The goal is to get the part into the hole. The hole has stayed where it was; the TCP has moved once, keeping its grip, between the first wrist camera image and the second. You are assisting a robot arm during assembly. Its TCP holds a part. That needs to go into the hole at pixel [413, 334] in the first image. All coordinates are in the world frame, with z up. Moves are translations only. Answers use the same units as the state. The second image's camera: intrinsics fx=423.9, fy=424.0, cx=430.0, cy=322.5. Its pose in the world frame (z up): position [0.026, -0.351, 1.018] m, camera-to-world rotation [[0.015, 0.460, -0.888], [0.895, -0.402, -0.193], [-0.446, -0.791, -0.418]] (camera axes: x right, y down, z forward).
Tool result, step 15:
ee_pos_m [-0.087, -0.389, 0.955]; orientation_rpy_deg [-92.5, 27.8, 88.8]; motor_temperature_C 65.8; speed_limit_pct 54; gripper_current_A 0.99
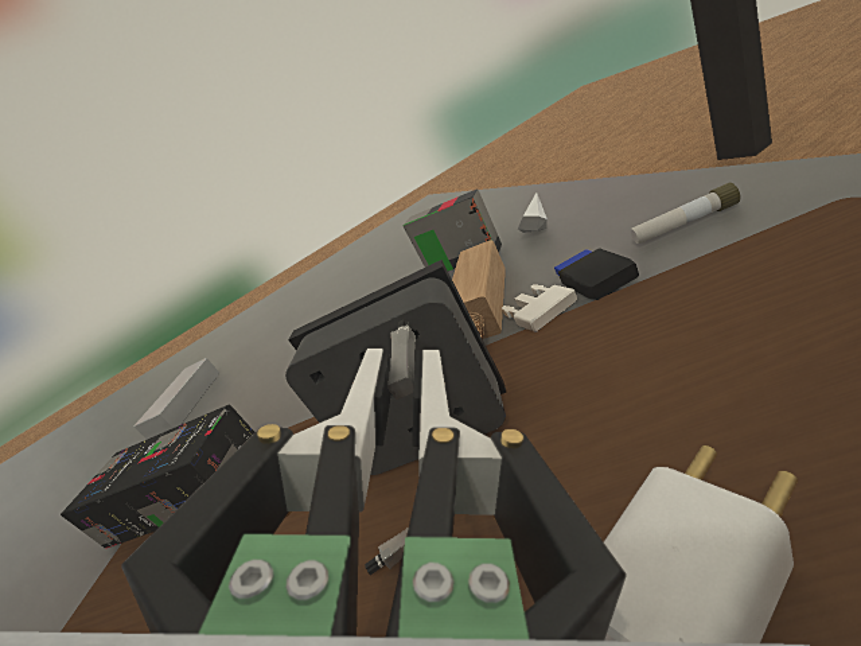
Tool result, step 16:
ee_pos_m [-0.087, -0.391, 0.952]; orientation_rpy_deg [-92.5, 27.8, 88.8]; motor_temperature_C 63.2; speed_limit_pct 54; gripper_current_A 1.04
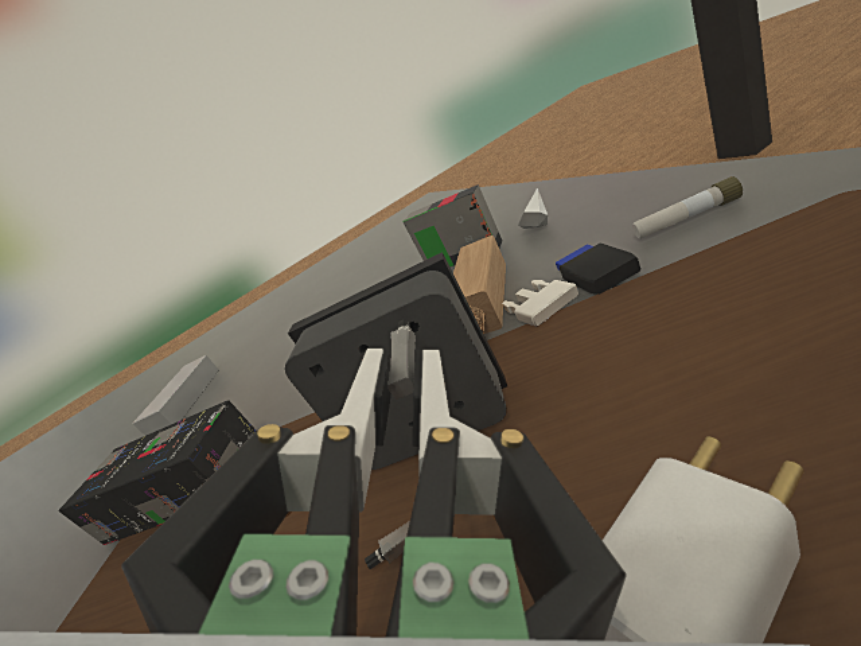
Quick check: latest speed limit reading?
54%

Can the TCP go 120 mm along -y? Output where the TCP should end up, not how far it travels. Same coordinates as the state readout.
[-0.087, -0.511, 0.952]

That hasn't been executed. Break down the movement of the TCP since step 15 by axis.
[0.000, -0.002, -0.003]
